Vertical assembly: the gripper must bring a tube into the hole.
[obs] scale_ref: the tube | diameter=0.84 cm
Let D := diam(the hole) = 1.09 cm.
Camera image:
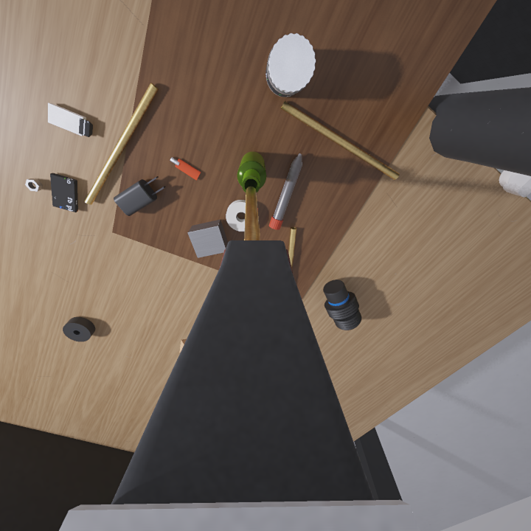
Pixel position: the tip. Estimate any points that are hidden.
x=250, y=191
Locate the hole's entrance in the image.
x=251, y=185
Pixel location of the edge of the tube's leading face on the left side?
x=245, y=191
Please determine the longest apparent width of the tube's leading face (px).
10 px
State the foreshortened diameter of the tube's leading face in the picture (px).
10 px
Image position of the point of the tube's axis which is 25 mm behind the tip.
x=251, y=200
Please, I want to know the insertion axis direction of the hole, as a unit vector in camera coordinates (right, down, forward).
[-0.03, -0.51, 0.86]
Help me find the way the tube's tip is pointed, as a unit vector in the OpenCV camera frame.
[-0.06, -0.52, 0.85]
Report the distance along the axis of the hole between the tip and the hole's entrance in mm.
Can't tell exactly when looking along the axis: probably 0 to 9 mm. A side view would settle it.
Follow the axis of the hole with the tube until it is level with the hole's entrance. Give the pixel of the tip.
x=251, y=191
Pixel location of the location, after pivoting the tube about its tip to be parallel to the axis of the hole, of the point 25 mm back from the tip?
x=250, y=200
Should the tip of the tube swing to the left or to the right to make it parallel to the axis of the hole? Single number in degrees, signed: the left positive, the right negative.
-2
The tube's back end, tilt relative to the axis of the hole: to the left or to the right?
right
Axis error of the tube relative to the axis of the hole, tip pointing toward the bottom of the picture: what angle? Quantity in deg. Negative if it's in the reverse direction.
-1
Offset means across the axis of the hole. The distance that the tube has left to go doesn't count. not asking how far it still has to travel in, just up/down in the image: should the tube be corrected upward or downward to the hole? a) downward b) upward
b
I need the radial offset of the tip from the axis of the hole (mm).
4 mm
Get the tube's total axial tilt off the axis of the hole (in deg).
2°
